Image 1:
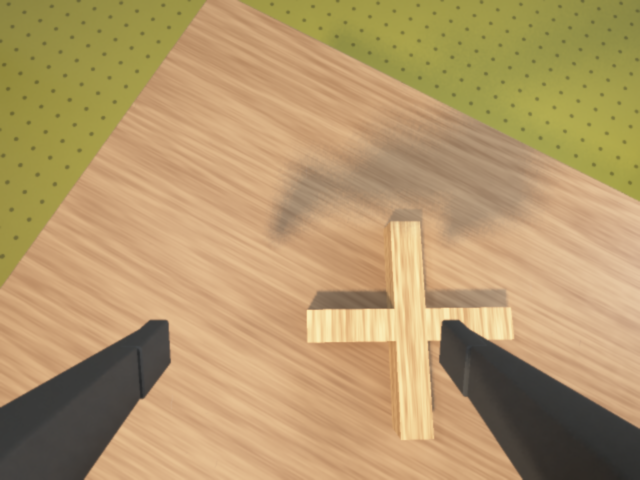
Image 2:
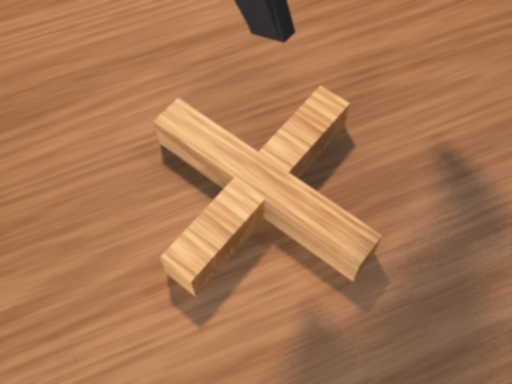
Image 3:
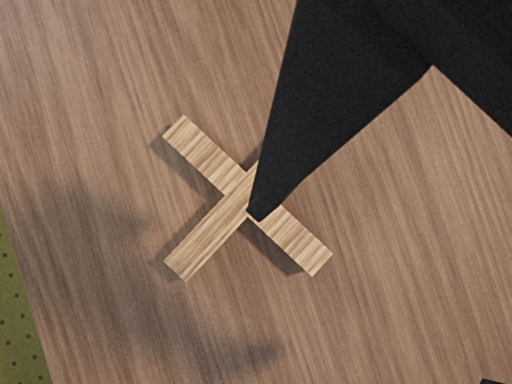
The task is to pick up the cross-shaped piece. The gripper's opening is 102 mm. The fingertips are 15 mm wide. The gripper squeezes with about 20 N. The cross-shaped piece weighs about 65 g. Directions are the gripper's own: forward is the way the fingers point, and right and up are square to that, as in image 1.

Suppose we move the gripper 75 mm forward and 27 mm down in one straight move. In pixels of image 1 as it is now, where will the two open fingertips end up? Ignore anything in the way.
(220, 330) and (392, 329)

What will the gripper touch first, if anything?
Nothing
